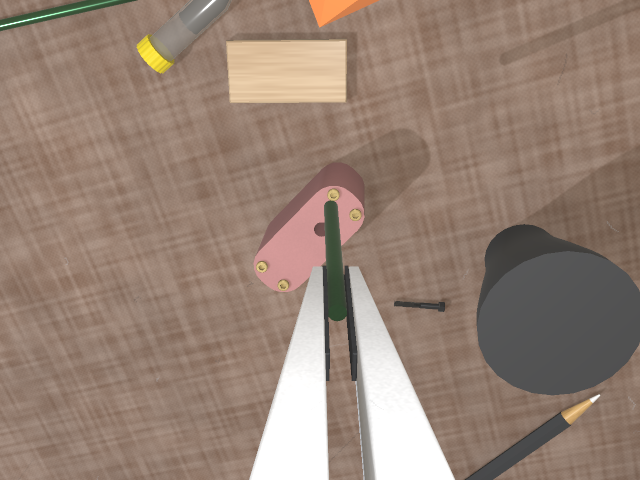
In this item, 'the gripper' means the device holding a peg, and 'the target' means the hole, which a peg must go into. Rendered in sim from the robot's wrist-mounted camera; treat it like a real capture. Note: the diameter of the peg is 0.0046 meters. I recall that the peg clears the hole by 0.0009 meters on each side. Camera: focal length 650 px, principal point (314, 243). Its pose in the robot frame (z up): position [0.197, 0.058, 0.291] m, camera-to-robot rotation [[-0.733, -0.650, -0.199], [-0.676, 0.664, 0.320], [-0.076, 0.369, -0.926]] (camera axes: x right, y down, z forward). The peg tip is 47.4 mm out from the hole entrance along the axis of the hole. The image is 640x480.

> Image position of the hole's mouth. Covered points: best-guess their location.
(321, 229)
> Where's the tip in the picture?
(330, 206)
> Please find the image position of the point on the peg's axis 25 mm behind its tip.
(332, 238)
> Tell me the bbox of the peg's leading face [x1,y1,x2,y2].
[323, 200, 337, 213]
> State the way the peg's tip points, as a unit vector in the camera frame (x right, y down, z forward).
[0.00, -0.43, 0.90]
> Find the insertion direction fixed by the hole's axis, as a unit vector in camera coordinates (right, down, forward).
[0.08, -0.37, 0.93]
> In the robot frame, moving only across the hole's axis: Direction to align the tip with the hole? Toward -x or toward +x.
-x
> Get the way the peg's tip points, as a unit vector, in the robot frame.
[0.10, 0.01, -1.00]
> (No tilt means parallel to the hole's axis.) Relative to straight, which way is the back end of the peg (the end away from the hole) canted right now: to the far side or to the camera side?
Far side
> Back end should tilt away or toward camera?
toward
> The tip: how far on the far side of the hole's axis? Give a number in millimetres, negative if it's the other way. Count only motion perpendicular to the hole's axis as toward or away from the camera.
-26.5
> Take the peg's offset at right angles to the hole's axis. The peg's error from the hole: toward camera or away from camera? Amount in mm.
Toward camera, 26.5 mm.
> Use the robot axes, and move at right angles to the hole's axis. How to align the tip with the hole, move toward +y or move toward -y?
+y
